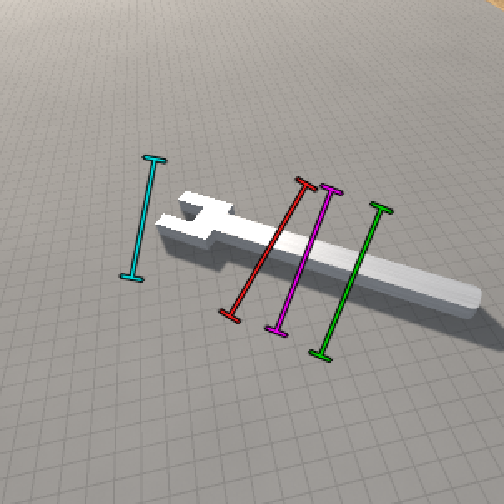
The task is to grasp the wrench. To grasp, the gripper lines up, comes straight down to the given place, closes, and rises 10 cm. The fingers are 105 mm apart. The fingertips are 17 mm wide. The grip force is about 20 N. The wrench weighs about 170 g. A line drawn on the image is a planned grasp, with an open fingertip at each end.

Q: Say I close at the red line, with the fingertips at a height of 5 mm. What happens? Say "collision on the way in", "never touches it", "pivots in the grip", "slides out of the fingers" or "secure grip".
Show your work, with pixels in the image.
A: Open fingertips: [229, 316] and [306, 184]
Way in: clear.
The fingers overlap it by 3 mm from their tips.
Width at the pads: 13 mm
Once gripped, the pads press on it head-on.
Weight: about 170 g
Center of mass: [293, 248], 11 mm horizontally from the middle of where it's gripped
The pads can hold that.
Answer: secure grip
